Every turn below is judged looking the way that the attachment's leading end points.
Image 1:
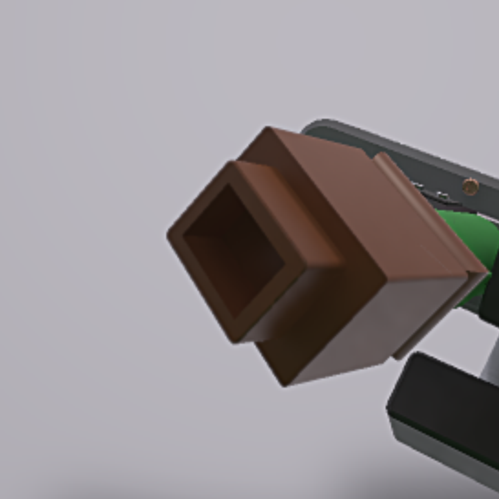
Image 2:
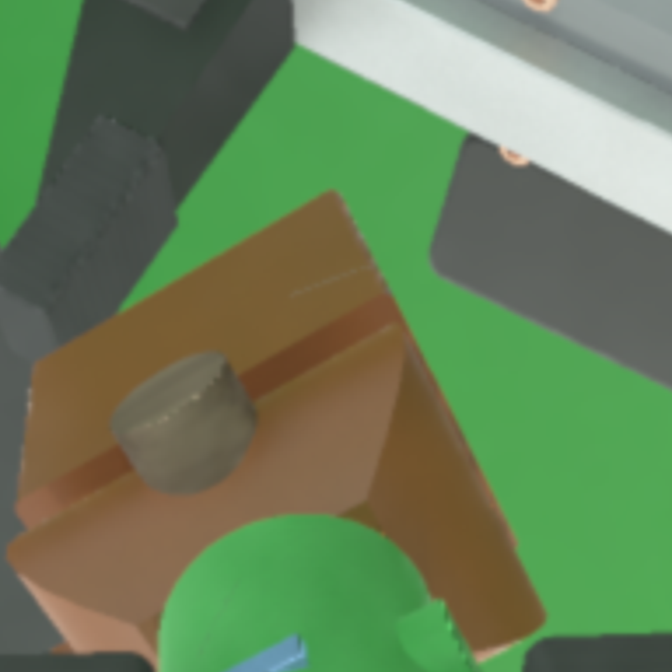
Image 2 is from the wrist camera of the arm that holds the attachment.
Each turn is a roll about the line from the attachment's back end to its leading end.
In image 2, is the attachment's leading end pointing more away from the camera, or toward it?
Away
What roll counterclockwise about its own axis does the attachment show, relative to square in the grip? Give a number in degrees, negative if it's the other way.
26.1
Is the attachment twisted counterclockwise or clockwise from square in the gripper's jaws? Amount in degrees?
Counterclockwise, 26.1°
